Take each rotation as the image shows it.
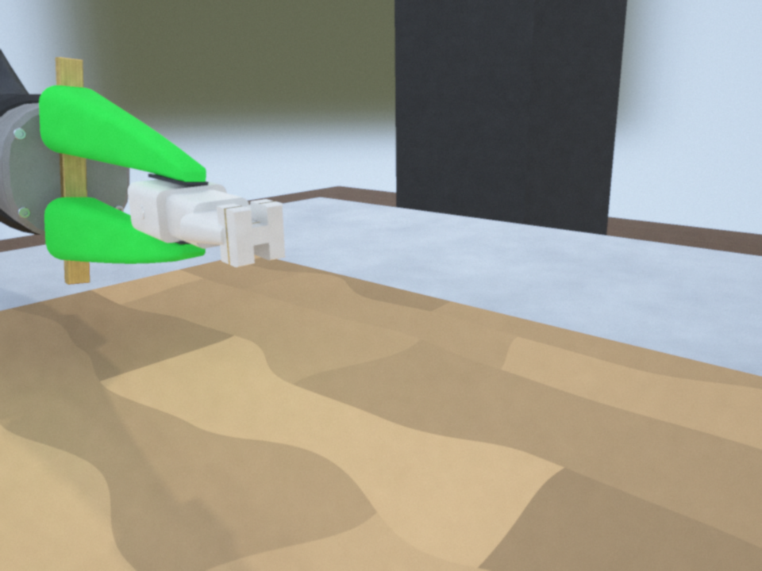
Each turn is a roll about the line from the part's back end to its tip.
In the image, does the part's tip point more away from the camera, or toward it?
Toward
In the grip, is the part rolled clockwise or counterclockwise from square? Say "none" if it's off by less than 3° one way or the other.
Counterclockwise
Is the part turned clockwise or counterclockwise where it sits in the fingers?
Counterclockwise
